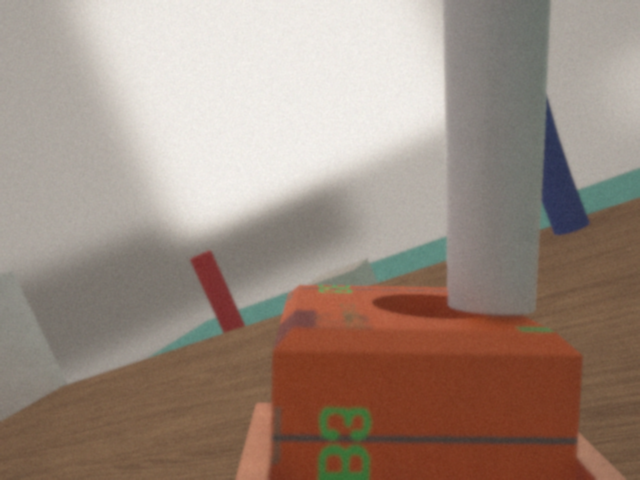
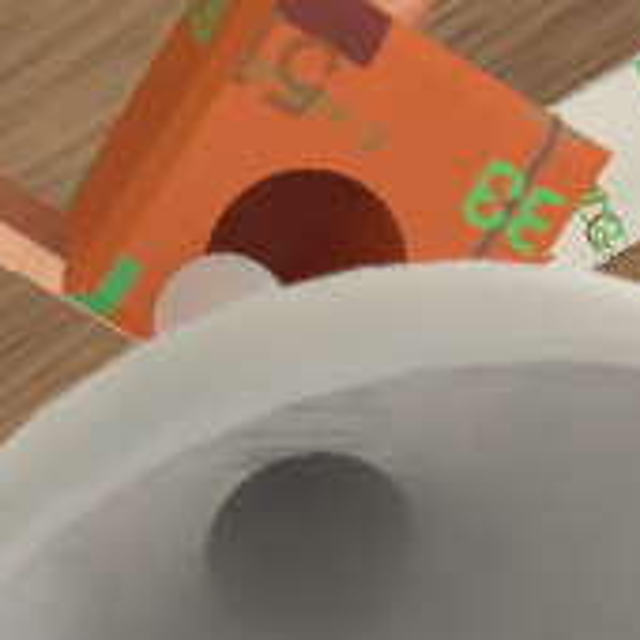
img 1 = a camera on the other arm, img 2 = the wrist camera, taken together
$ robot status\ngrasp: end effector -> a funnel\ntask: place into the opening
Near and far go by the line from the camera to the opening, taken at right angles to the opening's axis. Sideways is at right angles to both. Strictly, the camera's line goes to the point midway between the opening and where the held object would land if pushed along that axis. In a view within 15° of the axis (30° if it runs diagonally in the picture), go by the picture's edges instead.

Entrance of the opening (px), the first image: (430, 304)
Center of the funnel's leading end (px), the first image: (490, 306)
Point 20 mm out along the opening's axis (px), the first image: (435, 171)
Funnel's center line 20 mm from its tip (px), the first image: (492, 165)
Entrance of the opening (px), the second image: (305, 268)
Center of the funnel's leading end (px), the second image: (221, 319)
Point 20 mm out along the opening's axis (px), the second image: (338, 335)
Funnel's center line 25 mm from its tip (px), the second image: (259, 415)
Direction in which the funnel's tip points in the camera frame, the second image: [-0.08, -0.18, 0.98]
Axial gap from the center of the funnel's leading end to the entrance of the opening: 0.8 mm
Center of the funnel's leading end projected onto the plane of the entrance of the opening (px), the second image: (220, 316)
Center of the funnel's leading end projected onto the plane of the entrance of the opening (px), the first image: (490, 311)
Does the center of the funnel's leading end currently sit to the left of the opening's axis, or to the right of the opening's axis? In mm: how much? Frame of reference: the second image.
Left, 8.4 mm
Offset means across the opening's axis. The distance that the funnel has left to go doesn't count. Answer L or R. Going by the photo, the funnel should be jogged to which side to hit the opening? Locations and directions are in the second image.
R
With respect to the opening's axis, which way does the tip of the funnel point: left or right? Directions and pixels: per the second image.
Left
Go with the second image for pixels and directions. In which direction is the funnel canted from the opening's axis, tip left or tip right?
Left
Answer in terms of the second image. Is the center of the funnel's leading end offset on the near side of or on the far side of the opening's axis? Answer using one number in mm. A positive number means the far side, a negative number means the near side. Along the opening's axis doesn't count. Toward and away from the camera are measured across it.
1.5
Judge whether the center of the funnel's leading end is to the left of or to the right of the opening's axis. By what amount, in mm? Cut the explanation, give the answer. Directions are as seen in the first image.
Right, 8.4 mm
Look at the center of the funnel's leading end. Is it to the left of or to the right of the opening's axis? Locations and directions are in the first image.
Right
